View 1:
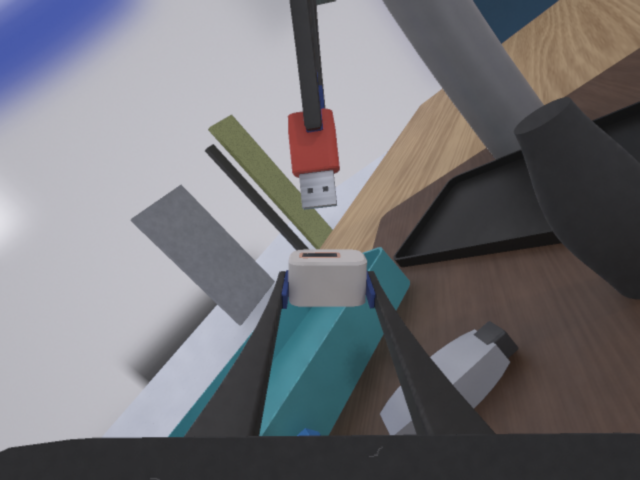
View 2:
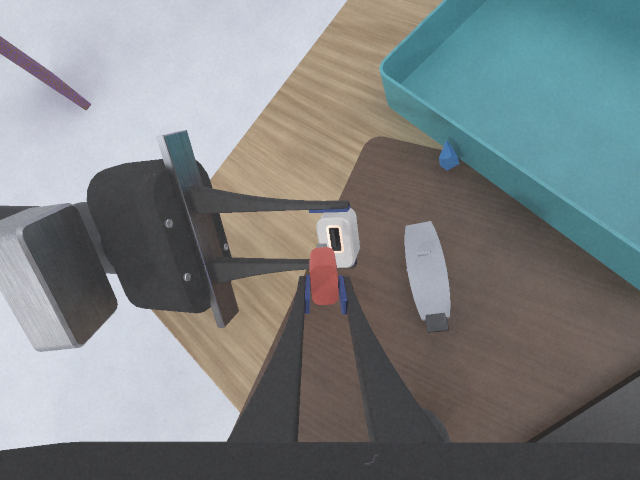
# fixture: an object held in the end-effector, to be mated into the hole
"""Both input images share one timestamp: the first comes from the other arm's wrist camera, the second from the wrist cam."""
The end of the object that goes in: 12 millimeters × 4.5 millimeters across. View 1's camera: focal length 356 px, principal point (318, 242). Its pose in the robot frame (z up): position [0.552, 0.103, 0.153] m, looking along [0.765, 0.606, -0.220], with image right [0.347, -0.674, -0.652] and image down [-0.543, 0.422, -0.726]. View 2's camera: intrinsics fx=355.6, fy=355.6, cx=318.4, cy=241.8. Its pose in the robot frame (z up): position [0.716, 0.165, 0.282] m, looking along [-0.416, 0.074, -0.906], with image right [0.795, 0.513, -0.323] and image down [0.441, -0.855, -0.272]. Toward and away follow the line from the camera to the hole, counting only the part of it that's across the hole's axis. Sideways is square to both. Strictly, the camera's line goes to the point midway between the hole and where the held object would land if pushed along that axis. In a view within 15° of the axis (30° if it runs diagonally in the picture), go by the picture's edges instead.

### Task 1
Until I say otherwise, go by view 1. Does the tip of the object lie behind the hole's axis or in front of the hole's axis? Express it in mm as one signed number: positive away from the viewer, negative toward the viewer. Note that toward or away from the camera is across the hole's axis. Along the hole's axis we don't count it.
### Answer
-1.7

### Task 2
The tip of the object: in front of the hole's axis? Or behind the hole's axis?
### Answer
in front

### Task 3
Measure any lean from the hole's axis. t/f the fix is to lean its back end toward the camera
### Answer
true

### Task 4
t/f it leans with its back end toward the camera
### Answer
false

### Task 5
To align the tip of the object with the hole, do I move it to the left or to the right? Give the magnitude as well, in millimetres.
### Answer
0.1 mm left

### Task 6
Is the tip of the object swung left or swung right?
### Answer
It's swung right.

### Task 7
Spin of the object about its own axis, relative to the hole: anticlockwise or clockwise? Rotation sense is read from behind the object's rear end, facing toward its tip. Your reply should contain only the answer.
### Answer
clockwise

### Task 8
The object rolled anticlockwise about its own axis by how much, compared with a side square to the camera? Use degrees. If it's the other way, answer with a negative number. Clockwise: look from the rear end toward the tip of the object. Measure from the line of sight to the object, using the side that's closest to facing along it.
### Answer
-3
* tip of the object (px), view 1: (320, 207)
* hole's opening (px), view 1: (319, 255)
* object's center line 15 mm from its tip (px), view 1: (315, 164)
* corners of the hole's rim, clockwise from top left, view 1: (302, 253), (336, 253), (337, 257), (302, 257)
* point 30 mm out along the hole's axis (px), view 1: (319, 171)
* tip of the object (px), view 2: (322, 255)
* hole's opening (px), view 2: (335, 239)
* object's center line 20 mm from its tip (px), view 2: (323, 272)
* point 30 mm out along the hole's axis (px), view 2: (319, 268)
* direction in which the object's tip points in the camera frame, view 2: [-0.01, -0.30, 0.95]
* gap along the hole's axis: 17.9 mm
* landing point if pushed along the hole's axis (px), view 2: (331, 239)
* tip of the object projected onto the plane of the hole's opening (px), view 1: (320, 256)
